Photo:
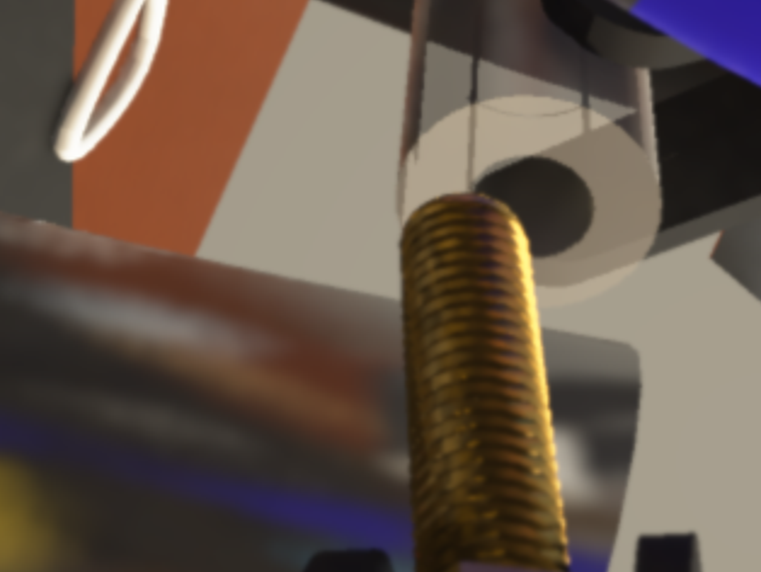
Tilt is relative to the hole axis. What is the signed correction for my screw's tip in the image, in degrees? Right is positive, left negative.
5°
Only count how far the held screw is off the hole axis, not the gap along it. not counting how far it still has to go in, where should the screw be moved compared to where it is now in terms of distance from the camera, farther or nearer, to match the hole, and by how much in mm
farther, 4 mm
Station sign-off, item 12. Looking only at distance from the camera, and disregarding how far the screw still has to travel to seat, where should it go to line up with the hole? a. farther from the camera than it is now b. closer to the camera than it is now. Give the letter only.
a
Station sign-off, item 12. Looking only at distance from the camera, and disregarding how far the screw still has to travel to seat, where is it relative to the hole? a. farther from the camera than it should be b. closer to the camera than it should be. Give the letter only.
b
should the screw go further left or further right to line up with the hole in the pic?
further right
